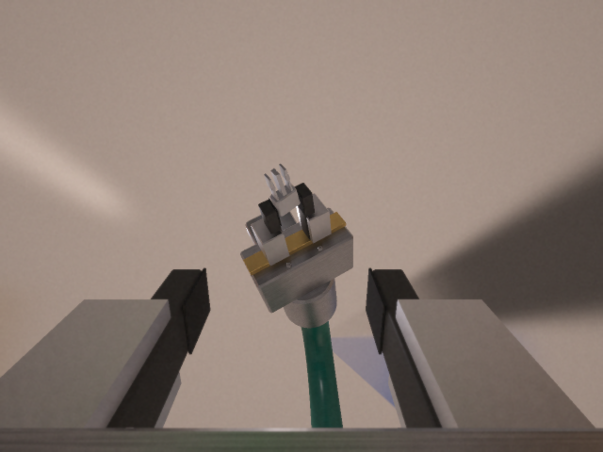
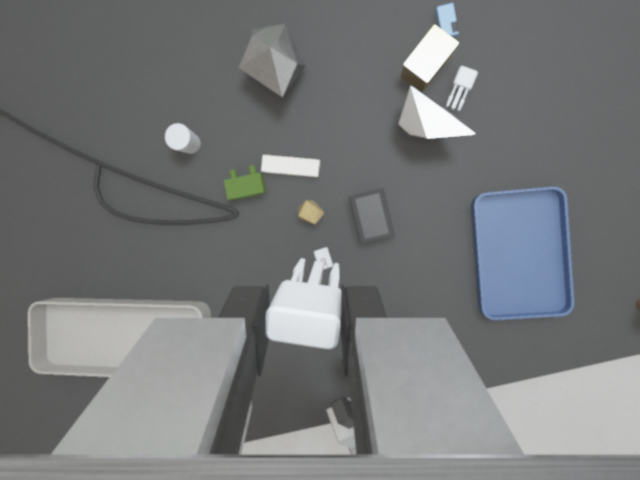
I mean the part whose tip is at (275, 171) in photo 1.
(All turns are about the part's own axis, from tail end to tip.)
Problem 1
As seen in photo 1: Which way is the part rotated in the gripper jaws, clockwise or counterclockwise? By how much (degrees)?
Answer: 6.4 degrees counterclockwise

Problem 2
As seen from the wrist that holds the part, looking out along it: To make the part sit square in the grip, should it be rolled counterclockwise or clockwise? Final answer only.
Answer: Counterclockwise

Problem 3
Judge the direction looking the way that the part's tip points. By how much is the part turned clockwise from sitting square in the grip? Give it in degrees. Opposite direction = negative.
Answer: 6.4
